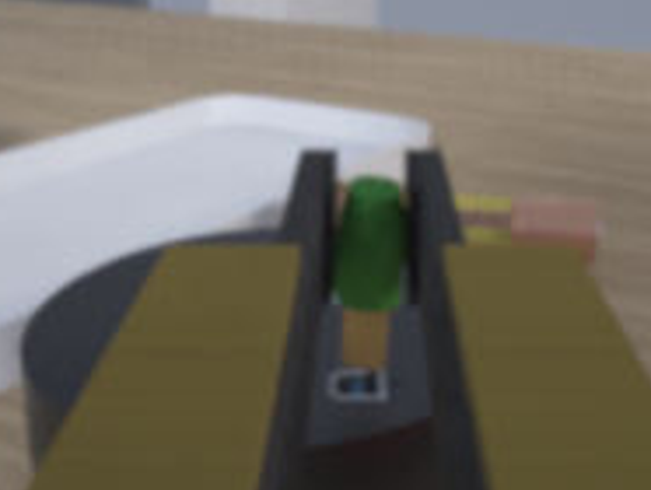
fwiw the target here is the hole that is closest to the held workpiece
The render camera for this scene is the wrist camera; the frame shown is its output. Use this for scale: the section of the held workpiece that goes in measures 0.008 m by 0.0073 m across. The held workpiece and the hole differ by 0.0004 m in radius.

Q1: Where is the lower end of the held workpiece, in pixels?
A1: [363, 357]

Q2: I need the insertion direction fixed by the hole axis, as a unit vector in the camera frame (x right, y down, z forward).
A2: [0.00, 0.97, 0.23]

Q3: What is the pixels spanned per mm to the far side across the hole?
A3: 3.0

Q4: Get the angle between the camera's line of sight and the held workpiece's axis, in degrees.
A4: 59.9°

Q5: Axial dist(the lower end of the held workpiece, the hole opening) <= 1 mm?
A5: no

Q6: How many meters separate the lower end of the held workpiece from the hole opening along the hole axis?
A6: 0.0070 m

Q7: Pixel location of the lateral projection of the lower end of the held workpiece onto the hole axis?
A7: [357, 348]

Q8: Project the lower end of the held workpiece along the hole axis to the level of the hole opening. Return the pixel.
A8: [363, 395]

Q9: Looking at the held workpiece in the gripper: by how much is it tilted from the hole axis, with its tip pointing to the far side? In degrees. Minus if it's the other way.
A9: 2.0

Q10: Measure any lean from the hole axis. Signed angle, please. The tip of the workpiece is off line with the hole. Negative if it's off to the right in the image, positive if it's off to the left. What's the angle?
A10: 3.6°

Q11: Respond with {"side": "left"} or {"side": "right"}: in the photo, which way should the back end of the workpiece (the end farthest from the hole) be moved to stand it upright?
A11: {"side": "left"}

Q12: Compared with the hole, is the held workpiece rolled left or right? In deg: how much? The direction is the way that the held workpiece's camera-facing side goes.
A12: Can't tell exactly from this view: probably between 32.0° left and 3.0° right. A closer look or another angle would help.

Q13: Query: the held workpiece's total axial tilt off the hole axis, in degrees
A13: 4.1°
